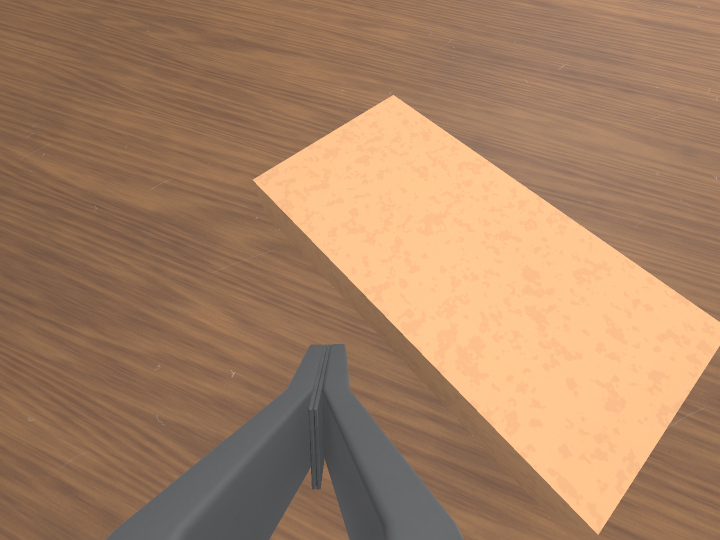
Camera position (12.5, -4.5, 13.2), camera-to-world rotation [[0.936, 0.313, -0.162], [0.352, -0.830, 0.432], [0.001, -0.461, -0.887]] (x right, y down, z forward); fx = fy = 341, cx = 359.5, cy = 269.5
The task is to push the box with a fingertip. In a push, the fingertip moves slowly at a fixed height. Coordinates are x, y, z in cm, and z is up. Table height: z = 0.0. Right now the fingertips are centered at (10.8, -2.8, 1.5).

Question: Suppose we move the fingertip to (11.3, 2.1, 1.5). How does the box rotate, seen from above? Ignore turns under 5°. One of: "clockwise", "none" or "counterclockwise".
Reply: clockwise

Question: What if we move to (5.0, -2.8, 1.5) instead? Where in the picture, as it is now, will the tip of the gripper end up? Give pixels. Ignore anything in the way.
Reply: (181, 315)
